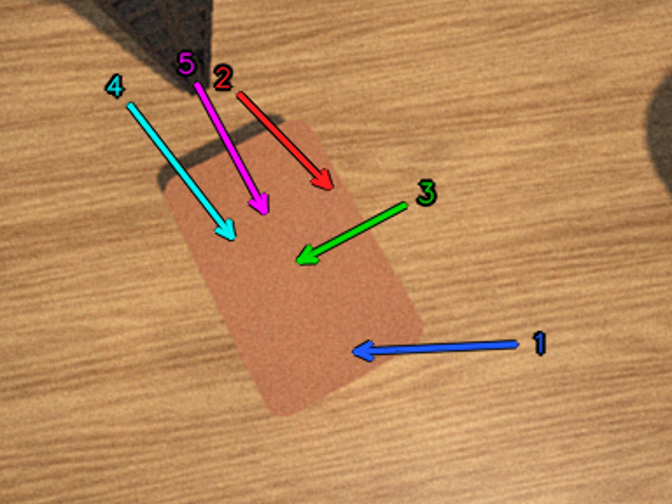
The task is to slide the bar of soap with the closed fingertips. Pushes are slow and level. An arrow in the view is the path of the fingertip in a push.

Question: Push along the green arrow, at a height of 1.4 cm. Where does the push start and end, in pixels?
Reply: From [404, 205] to [300, 260]

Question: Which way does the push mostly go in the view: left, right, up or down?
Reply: left

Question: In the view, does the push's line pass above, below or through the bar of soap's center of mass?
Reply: Through it

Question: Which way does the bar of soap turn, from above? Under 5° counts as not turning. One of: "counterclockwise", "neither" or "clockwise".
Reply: neither
